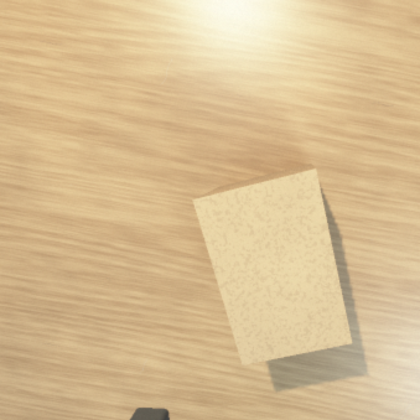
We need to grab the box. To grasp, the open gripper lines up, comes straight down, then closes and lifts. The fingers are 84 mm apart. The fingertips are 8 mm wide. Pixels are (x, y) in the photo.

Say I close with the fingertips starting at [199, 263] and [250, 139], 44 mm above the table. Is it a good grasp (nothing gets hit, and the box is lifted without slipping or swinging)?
No.
